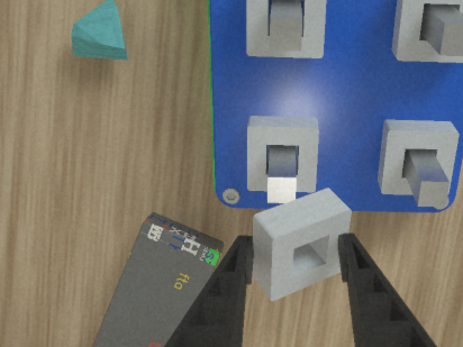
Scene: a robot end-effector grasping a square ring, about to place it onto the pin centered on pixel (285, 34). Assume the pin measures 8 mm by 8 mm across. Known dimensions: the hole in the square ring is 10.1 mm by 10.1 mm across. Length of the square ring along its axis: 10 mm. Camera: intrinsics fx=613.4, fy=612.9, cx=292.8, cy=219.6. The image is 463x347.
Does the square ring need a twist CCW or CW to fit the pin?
It needs a 3.2° twist CW.

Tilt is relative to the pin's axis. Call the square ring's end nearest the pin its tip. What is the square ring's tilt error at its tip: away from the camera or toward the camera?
The tip is off by 15.0° toward the camera.

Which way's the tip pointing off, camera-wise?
Toward the camera.

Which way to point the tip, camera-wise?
Away from the camera.

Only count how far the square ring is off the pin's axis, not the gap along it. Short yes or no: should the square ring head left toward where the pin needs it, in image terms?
Yes

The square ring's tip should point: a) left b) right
b

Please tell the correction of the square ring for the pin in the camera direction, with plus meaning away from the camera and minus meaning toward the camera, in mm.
-44.7 mm

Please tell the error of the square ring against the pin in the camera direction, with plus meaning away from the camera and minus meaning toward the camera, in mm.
+44.7 mm

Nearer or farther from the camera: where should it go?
nearer
